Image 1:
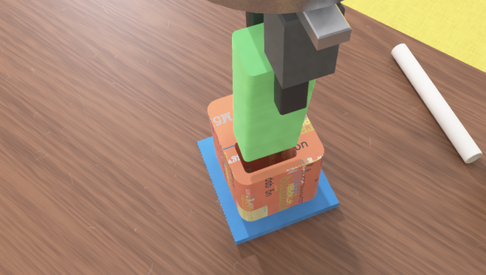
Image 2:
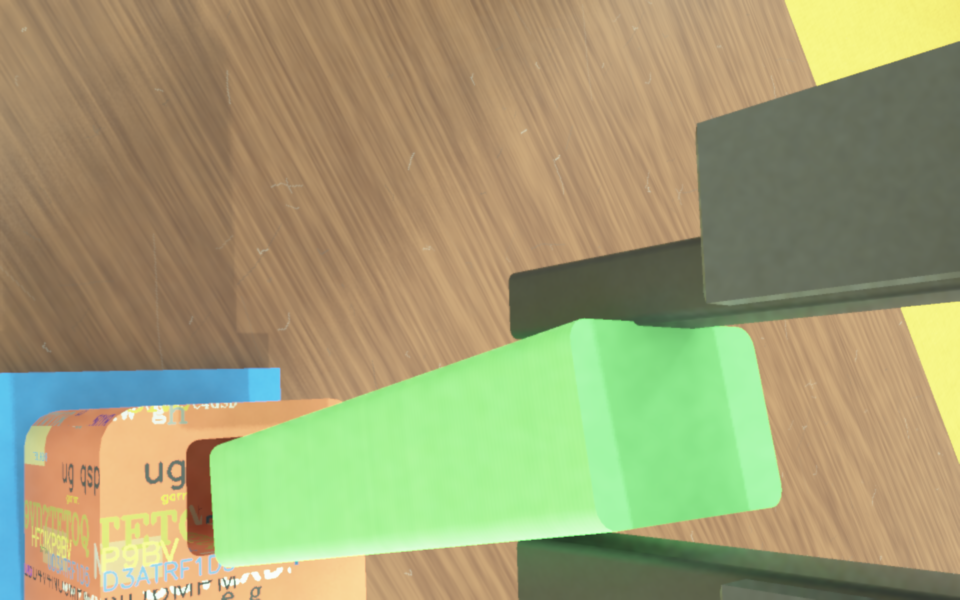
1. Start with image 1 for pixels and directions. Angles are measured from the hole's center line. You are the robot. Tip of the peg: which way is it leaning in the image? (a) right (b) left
b
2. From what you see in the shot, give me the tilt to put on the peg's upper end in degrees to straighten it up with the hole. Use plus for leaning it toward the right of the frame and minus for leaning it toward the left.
-3°
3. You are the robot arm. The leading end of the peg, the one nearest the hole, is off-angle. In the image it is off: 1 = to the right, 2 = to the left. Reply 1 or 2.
2
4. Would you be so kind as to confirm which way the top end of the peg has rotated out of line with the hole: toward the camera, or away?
Toward
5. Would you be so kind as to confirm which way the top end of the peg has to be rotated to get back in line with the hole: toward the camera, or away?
Away
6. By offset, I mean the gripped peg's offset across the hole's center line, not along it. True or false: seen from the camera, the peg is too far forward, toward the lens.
False
